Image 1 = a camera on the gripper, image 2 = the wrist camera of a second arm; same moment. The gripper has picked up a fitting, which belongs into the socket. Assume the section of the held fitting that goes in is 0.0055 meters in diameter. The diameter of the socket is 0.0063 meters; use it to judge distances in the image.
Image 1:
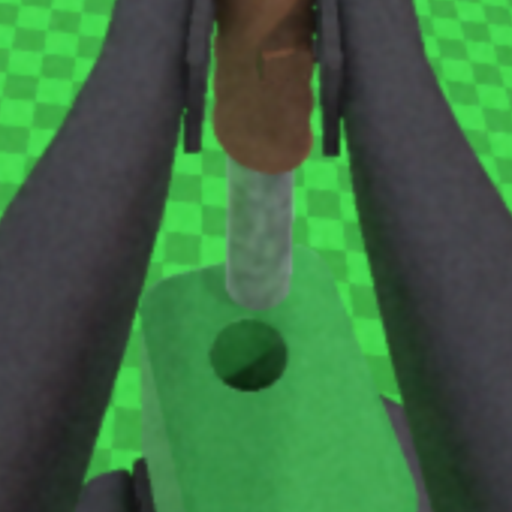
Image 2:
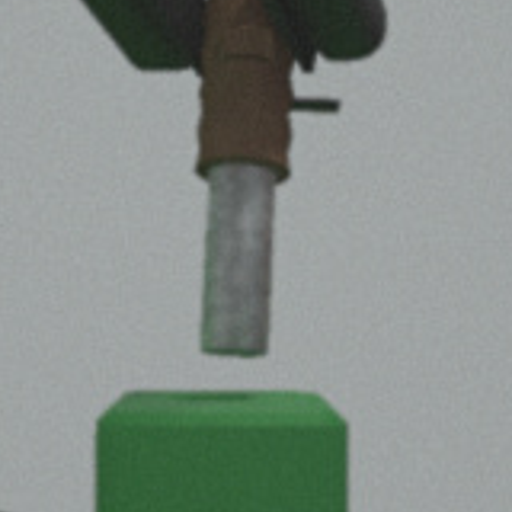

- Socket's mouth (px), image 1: [248, 352]
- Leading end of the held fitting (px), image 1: [258, 285]
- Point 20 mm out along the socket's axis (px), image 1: [252, 163]
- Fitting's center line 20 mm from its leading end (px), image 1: [263, 67]
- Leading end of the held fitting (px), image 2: [233, 353]
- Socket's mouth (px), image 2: [212, 397]
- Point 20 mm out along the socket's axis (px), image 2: [212, 137]
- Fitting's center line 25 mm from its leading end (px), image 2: [248, 52]
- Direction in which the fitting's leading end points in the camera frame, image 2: [-0.06, 0.96, -0.27]
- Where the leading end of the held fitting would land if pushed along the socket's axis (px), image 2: [233, 394]
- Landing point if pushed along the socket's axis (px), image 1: [257, 313]
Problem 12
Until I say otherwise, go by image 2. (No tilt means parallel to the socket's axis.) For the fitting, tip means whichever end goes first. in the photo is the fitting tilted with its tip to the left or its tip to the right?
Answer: left
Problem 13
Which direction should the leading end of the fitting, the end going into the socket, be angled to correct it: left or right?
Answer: right
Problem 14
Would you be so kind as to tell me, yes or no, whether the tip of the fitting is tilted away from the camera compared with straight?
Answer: No
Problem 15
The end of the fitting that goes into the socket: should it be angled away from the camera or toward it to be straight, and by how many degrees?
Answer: Away from the camera, 9°
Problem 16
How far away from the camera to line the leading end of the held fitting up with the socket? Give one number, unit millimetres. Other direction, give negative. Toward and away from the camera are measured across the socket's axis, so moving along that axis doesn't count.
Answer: -3
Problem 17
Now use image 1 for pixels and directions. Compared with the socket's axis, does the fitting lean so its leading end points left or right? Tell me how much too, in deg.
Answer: 0°
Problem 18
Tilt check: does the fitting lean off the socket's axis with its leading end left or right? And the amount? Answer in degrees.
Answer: 0°
